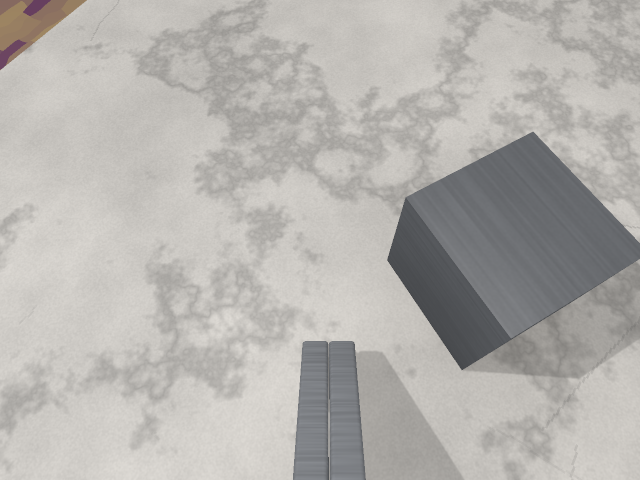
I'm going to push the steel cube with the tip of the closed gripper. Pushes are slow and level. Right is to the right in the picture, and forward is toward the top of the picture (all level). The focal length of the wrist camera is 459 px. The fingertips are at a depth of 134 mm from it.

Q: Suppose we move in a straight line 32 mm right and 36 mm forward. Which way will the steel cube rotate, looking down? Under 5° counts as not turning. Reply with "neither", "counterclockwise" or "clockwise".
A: clockwise

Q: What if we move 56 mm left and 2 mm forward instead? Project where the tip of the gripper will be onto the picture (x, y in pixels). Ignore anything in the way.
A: [137, 351]

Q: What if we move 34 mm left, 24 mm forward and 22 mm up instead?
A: [201, 249]

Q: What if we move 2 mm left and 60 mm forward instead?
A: [320, 181]

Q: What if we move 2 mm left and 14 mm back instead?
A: [321, 406]
